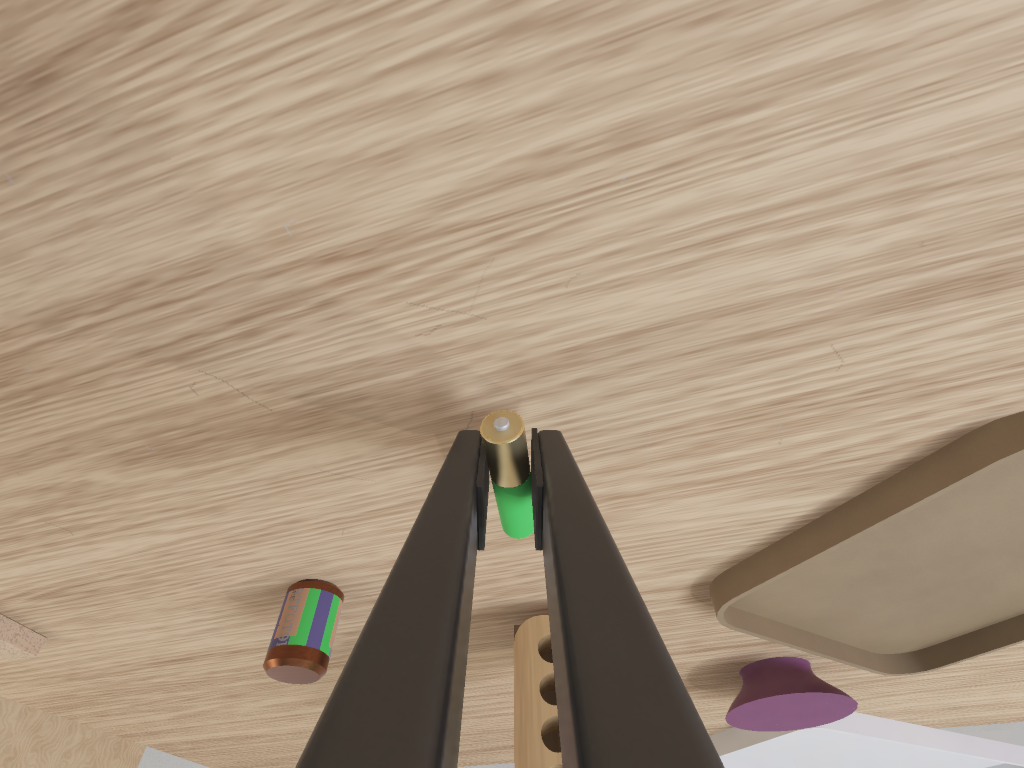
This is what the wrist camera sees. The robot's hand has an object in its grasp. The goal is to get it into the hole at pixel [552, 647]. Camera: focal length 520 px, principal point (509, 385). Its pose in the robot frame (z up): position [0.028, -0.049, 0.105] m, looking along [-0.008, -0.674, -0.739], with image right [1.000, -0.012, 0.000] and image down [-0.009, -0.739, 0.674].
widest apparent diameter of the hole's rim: 30 px
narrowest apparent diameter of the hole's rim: 28 px

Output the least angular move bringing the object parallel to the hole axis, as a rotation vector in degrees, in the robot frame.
[-3, 0, -5]

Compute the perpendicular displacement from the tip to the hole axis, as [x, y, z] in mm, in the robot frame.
[12.3, 0.1, 1.1]
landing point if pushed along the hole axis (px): (521, 645)

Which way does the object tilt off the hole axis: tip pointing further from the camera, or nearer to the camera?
further

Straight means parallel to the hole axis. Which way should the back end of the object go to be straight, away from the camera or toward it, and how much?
Away from the camera, 3 degrees.
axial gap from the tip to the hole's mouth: 89.2 mm
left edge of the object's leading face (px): (502, 522)
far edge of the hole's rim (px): (552, 633)

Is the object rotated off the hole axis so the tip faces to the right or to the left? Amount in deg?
5° right

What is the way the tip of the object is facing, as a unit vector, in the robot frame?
[0.09, -0.99, -0.05]
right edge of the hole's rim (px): (566, 648)

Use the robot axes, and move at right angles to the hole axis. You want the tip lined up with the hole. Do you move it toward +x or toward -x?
+x
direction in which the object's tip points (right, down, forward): [0.11, 0.70, 0.70]

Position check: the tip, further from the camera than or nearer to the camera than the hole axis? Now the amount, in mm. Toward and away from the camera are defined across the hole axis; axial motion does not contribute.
0.2 mm further

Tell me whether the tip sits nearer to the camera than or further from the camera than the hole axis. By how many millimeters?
0.2 mm further
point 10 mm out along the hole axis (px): (552, 637)
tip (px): (519, 523)
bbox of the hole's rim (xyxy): [537, 633, 566, 662]
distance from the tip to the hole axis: 12.4 mm
